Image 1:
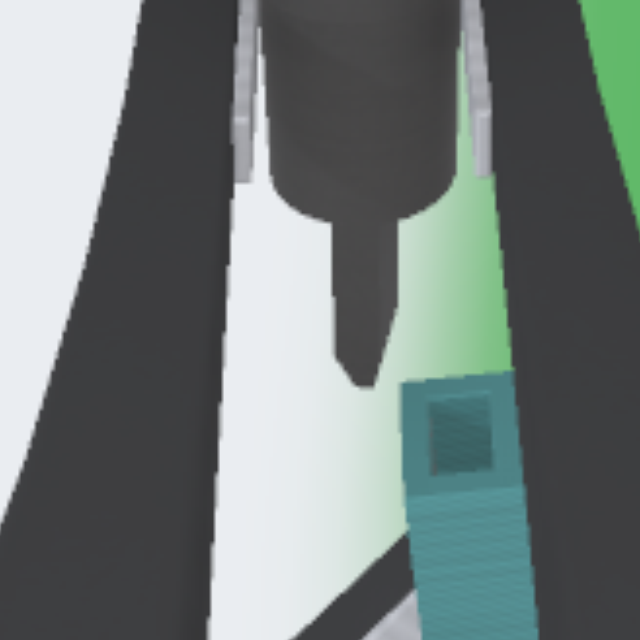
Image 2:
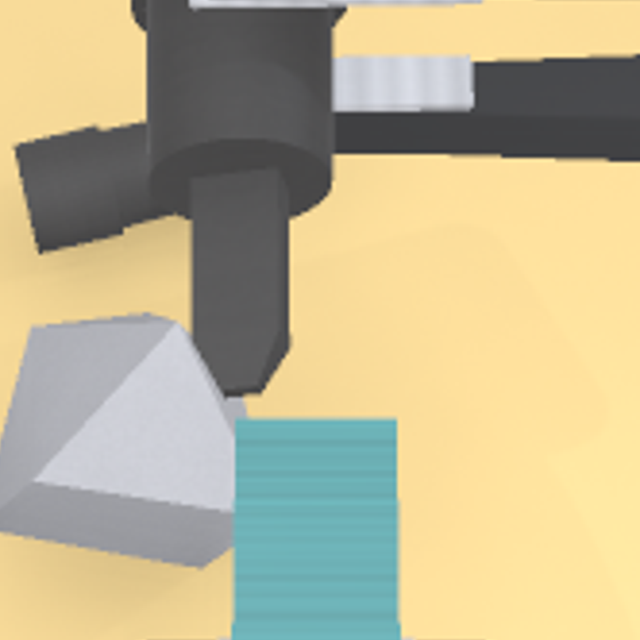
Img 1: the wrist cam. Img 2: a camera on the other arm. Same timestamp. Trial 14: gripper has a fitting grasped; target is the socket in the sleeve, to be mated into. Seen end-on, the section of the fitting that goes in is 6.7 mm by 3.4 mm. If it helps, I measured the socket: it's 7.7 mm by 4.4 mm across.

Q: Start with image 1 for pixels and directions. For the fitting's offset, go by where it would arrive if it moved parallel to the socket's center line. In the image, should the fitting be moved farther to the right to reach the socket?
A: Yes
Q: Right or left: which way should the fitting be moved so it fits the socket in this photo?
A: right
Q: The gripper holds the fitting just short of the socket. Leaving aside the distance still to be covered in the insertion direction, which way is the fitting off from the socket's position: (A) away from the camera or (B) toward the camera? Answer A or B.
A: A
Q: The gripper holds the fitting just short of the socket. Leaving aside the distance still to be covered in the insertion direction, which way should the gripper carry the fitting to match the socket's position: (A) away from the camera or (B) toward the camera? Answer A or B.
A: B
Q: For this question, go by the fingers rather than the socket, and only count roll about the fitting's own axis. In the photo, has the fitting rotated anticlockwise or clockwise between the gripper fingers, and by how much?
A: It has rotated 12° clockwise between the fingers.
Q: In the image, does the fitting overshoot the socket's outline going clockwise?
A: Yes.
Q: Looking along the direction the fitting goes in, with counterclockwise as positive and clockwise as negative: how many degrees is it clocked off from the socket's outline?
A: -12°
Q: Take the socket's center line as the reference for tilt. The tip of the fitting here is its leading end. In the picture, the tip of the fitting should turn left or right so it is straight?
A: right
